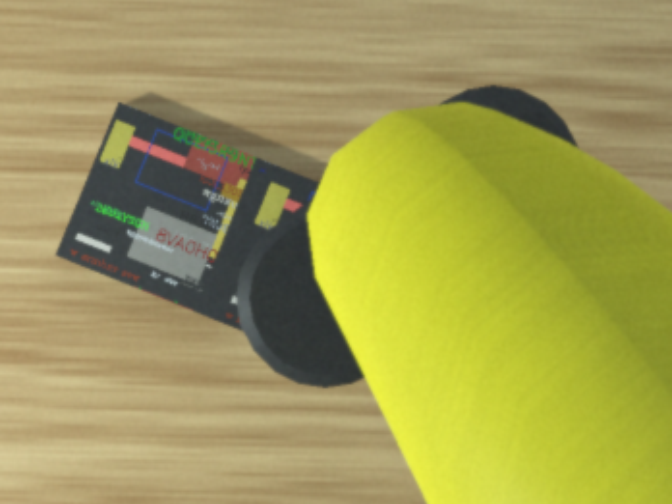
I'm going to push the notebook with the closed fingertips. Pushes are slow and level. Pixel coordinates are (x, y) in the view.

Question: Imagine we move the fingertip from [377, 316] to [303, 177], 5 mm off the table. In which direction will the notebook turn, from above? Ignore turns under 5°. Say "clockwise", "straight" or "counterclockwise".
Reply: counterclockwise

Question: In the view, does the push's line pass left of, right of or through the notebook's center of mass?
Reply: Right of it

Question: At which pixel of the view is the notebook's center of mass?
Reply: [207, 226]

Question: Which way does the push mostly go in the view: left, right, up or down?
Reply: up
